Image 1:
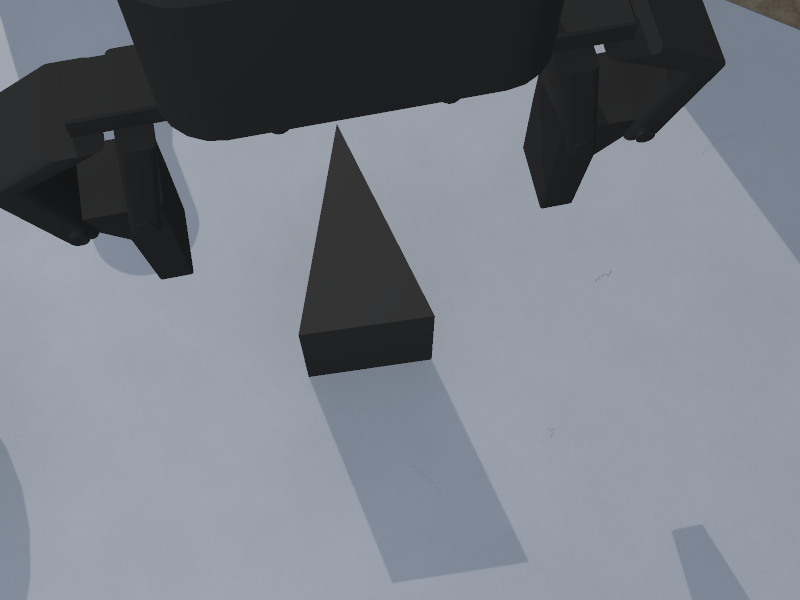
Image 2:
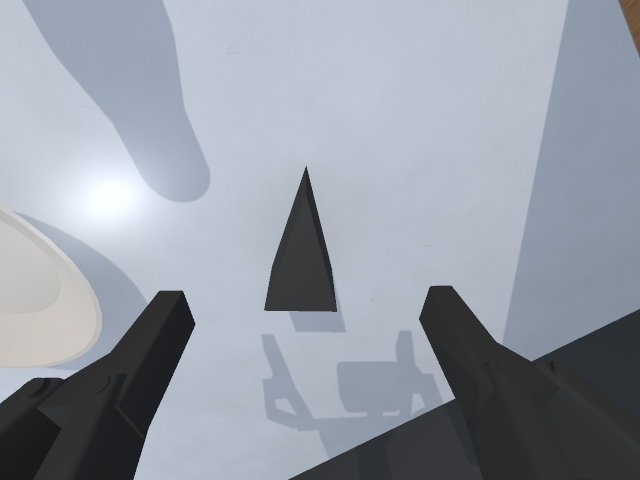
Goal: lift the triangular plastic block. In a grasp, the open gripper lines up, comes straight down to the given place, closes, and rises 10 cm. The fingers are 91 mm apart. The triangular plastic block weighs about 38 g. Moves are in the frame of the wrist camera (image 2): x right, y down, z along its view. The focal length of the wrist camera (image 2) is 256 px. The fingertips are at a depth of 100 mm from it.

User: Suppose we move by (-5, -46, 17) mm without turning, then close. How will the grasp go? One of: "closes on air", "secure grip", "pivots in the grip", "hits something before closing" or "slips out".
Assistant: secure grip

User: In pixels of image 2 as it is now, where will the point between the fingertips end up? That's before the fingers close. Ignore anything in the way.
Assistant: (299, 194)

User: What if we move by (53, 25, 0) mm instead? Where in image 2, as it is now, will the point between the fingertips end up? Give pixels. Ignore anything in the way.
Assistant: (445, 370)

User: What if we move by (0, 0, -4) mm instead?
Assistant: (308, 308)
